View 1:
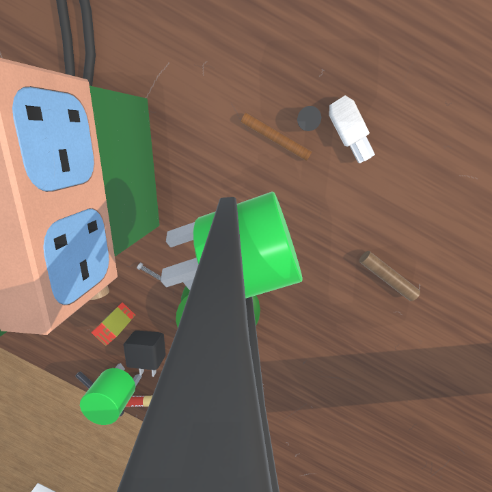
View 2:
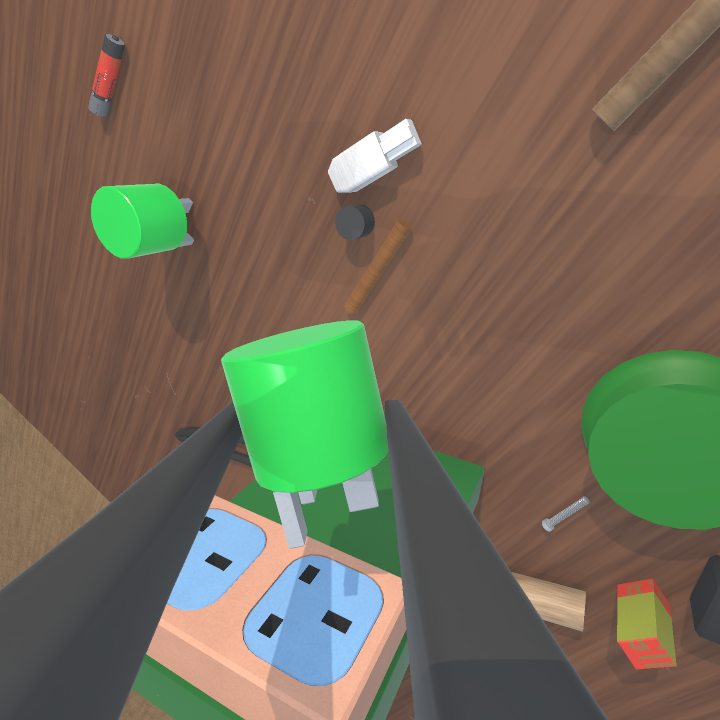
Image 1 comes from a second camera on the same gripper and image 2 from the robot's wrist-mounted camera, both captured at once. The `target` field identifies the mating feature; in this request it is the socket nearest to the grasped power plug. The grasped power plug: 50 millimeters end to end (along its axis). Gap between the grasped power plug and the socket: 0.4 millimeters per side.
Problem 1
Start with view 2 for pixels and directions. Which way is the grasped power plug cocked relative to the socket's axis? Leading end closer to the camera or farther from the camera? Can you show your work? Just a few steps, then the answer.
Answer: If it were straight, the grasped power plug would be seen about 48° from end-on
It's seen about 62° from end-on
Its rear end leans 62 - 48 = 14° farther from the camera, so its leading end points closer to the camera
Answer: Closer

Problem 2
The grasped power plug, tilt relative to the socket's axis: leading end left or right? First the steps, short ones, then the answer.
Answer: Leading end at [338, 511]
30 mm back along its center line: [312, 410]
If it were straight, that would be at [342, 418]
The difference has a component of 31.1 px left
At about 3.9 px/mm, that's 31.1 / 3.9 = 8.0 mm
Its rear end leans asin(8.0 / 30) = 15° that way, so its leading end points right
Answer: Right

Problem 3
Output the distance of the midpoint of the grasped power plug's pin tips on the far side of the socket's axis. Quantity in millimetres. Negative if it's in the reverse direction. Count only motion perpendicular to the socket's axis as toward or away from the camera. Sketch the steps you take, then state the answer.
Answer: View 2: leading end at [338, 511], socket at [316, 611]
View 1: leading end at [177, 271], socket at [81, 254]
Let g be the gap along the axis, d the offset away from view 2's camera, and s the offset to the right in view 2
s ≈ 5.4 mm
In view 2 it looks 24.2 mm out along the axis: 0.61 g + 0.79 d - 0.02 s = 24.2
In view 1 it looks 5.6 mm across the axis (down is positive): -0.78 d + 0.63 s = 5.6
Solving: g = 43.5 mm, d = -2.8 mm
Answer: -2.8

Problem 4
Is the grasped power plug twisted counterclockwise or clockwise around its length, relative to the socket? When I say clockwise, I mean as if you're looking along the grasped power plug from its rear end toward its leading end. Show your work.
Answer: Across its leading end, its midline runs from [297, 519] to [378, 504]
Matched to the socket, that would run from [304, 509] to [374, 514]
So it's rolled about 27° counterclockwise
Answer: Counterclockwise

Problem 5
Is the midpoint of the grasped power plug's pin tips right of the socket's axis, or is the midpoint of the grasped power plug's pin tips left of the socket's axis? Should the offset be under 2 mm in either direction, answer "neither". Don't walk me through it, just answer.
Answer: Right

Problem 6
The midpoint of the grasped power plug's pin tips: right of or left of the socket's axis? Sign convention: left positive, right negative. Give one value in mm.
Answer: -5.4

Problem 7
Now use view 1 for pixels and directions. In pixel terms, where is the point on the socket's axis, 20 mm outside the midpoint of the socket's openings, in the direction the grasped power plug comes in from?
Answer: [124, 256]

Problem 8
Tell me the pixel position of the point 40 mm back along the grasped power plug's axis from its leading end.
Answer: [265, 243]

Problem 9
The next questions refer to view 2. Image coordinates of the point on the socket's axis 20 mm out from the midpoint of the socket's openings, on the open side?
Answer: [317, 564]

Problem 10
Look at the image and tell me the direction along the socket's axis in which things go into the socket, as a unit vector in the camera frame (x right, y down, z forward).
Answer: [-0.06, 0.91, 0.41]

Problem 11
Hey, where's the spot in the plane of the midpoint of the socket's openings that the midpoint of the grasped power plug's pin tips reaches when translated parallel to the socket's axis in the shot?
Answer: [333, 619]

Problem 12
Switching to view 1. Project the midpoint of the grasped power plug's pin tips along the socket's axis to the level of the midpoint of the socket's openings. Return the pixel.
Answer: [84, 266]

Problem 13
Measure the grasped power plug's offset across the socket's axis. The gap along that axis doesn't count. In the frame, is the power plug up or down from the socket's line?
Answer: It's down from the line in the frame.

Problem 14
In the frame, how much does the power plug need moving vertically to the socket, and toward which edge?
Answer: 5.5 mm, toward the top edge
